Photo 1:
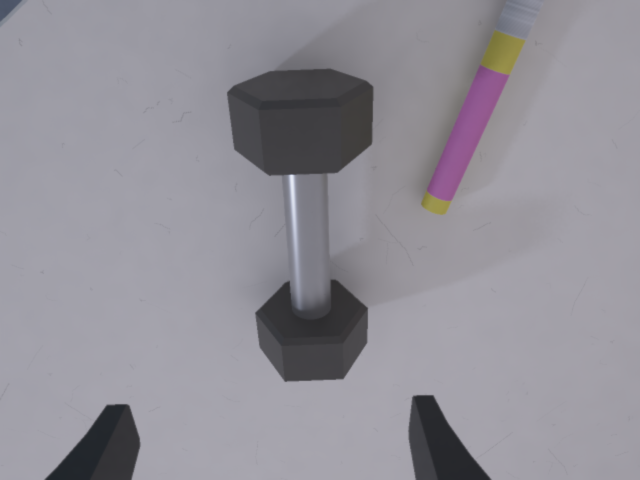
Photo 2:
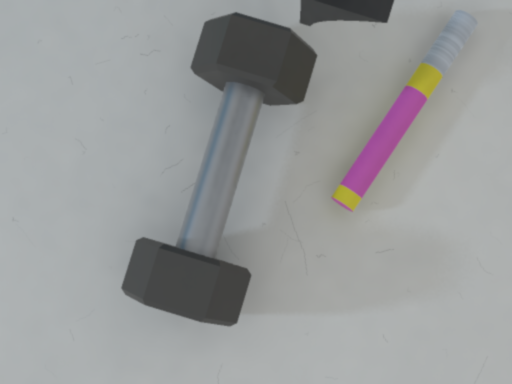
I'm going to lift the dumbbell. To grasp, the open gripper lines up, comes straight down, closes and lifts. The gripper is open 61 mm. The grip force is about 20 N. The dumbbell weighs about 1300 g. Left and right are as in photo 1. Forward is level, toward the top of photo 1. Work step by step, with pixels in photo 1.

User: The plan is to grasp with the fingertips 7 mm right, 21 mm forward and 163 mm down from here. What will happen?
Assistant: Open fingertips: (241, 109) and (368, 106)
Their height above the table: 33 mm
Way in: a finger hits the dumbbell at (237, 102).
Answer: A finger hits the dumbbell on the way in.
